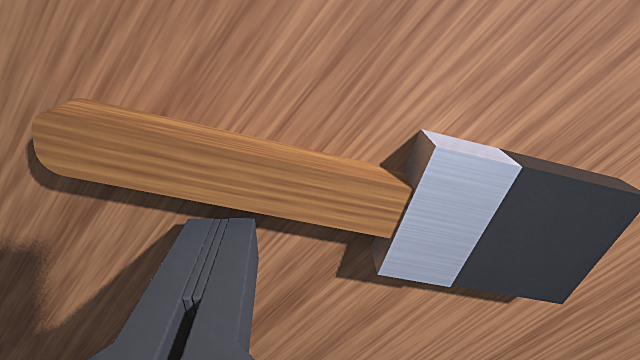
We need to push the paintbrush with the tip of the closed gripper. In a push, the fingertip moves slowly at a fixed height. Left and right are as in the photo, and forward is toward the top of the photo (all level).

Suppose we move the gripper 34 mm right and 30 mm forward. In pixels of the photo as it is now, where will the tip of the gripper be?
(333, 152)

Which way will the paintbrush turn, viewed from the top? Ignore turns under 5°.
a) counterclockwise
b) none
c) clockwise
c
